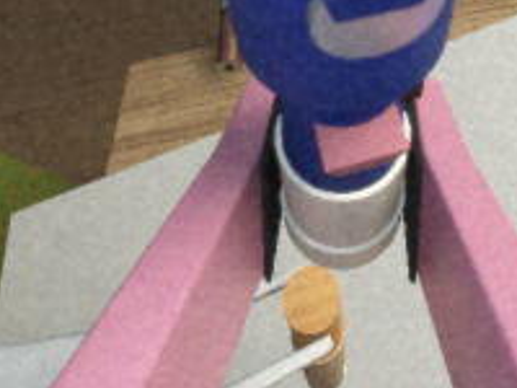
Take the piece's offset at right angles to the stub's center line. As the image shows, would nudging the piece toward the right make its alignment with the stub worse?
Yes

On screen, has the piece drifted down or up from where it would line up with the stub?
Up

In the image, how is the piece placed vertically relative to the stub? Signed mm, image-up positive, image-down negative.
+4.5 mm

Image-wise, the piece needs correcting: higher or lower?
Lower

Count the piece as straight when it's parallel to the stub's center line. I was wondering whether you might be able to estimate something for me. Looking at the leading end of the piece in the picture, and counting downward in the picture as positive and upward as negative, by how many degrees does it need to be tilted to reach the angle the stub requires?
-3°

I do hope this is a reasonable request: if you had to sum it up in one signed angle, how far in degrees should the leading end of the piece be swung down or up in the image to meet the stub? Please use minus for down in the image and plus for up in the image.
+3°
